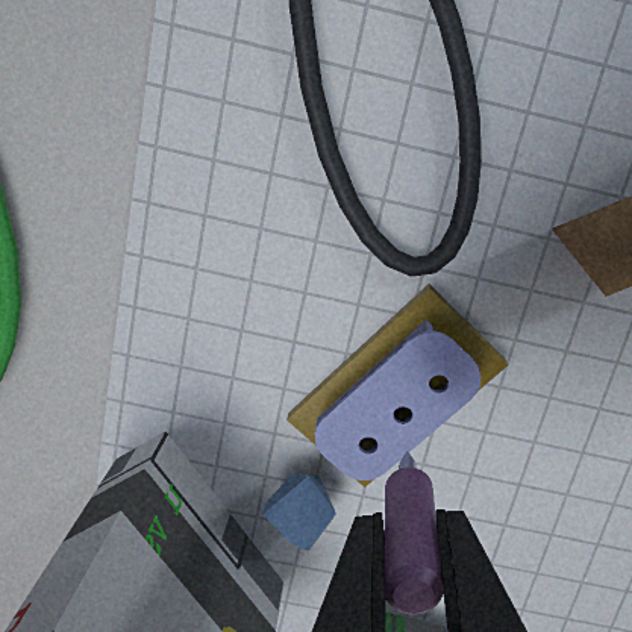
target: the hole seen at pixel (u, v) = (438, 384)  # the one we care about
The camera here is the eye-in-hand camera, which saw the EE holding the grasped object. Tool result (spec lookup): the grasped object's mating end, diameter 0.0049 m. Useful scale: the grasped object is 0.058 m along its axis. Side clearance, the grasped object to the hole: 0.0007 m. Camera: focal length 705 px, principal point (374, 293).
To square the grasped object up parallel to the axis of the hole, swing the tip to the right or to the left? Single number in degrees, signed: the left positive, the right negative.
1

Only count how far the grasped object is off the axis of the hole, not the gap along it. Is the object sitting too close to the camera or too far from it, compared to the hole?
Too far

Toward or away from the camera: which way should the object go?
Toward the camera

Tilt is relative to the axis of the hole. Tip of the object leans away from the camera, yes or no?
Yes

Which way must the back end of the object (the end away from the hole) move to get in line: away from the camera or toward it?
Away from the camera

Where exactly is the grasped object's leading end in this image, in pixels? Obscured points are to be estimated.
(407, 452)

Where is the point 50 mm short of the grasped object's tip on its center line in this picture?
(412, 571)

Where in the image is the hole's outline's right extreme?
(448, 383)

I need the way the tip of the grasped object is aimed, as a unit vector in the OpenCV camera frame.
[0.02, -0.29, 0.96]

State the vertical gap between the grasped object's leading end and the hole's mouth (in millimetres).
29.4 mm

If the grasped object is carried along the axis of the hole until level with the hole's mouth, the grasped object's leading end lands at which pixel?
(404, 402)
